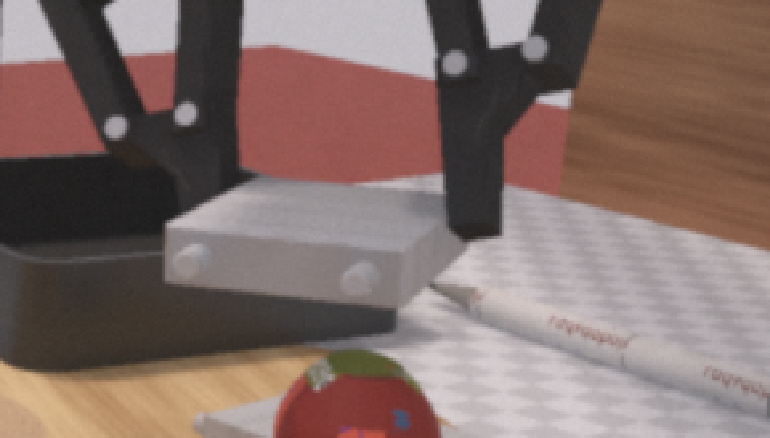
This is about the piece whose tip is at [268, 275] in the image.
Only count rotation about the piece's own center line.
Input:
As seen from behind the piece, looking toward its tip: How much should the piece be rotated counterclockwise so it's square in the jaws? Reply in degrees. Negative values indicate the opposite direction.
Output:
-14.7
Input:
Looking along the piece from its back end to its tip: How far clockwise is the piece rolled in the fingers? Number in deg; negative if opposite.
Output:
-14.7
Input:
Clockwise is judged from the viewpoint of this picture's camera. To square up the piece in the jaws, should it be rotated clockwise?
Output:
no
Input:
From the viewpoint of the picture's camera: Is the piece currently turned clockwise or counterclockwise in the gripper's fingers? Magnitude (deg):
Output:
14.7 degrees clockwise
